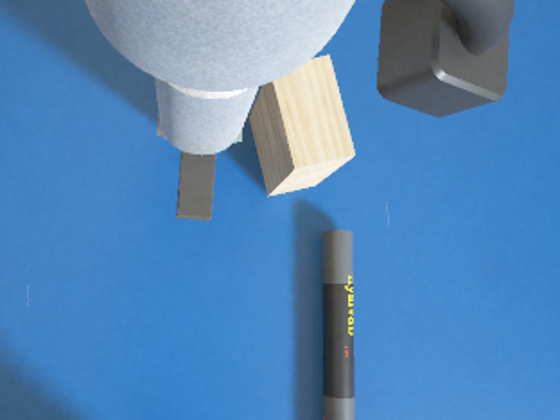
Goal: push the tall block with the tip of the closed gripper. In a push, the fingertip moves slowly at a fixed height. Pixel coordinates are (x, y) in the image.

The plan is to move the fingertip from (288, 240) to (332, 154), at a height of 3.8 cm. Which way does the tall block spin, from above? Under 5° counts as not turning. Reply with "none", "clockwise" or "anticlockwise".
anticlockwise

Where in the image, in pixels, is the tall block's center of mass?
(295, 134)

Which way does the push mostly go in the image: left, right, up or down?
up
